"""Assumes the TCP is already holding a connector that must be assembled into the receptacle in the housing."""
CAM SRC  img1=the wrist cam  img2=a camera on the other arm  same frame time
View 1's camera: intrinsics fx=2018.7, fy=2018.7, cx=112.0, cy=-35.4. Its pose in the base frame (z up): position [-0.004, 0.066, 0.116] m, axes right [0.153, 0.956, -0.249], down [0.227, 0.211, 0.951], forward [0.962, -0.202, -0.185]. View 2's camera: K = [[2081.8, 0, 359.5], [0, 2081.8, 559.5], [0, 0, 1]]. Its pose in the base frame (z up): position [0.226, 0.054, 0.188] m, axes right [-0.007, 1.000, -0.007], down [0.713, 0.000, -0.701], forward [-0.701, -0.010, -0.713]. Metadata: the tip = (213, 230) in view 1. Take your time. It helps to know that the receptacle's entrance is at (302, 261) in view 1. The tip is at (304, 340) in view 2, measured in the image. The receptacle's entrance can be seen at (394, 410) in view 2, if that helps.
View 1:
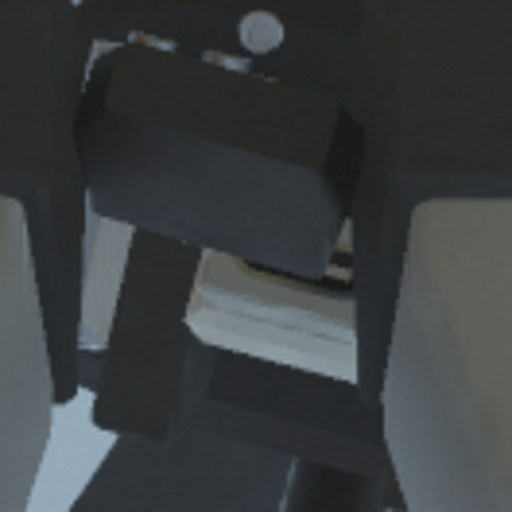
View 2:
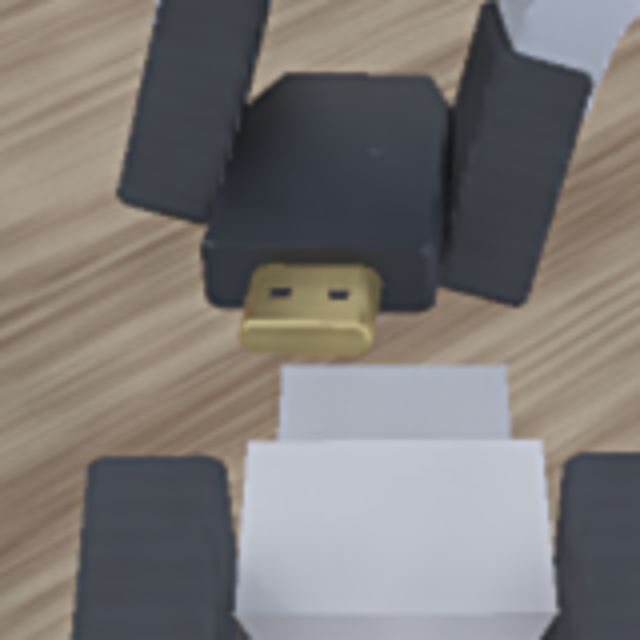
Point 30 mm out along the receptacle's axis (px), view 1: (275, 178)
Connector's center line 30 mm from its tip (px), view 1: (220, 118)
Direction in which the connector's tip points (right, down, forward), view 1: [0.04, 0.31, 0.95]
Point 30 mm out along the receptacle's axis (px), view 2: (392, 146)
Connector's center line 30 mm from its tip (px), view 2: (353, 114)
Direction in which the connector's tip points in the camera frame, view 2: [-0.10, 0.63, -0.77]
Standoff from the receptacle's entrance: 6.6 mm
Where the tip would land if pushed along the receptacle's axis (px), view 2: (300, 406)
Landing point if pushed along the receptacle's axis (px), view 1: (222, 246)
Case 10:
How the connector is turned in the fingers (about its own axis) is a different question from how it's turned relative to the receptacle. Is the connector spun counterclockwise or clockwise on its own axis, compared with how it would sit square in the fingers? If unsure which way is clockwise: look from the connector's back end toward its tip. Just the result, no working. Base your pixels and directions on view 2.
Clockwise
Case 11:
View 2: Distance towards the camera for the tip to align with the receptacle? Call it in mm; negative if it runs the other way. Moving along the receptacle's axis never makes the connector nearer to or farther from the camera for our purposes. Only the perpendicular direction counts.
-0.2
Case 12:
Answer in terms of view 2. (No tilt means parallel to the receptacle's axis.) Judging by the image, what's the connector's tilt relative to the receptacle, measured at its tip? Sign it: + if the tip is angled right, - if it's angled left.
-5.3°
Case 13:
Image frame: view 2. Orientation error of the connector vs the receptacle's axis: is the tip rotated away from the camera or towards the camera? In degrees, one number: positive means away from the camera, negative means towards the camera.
-2.8
